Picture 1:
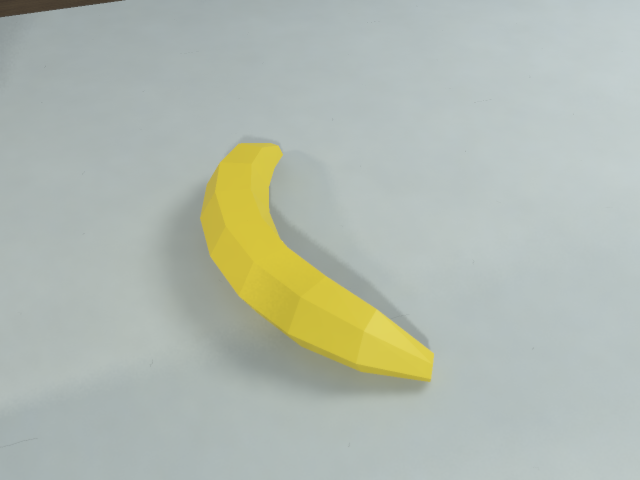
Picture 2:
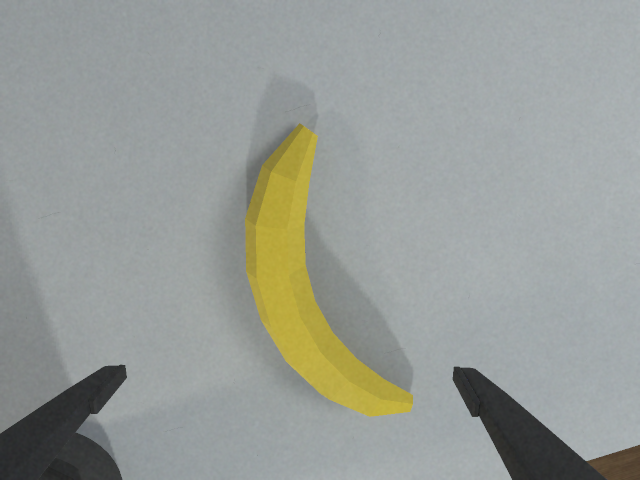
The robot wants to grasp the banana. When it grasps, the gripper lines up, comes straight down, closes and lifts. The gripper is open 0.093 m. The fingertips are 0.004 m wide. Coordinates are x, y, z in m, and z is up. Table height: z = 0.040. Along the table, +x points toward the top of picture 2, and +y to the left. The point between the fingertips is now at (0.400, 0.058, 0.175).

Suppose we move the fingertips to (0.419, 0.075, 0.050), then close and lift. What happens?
It's held firmly, and lifts cleanly.

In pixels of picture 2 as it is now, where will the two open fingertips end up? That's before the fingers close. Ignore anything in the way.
(196, 217) and (358, 218)

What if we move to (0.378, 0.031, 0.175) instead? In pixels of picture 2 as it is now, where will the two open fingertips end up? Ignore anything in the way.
(224, 434) and (535, 437)

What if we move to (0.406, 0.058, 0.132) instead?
(177, 294) and (419, 295)
